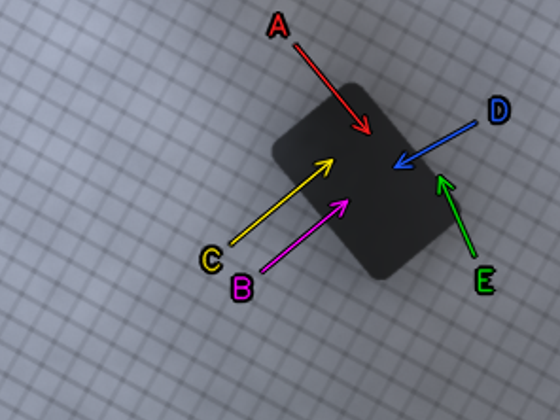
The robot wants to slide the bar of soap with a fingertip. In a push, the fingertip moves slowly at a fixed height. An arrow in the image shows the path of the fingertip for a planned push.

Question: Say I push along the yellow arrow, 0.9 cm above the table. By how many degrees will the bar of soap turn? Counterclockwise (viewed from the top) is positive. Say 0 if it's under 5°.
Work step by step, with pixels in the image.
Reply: The push goes from (231, 244) to (332, 160).
In the image, it goes mostly right.
The center of mass is at (367, 182).
The push's line passes above the center of mass.
Pushing right, above the center of mass, turns it clockwise.
Answer: -23
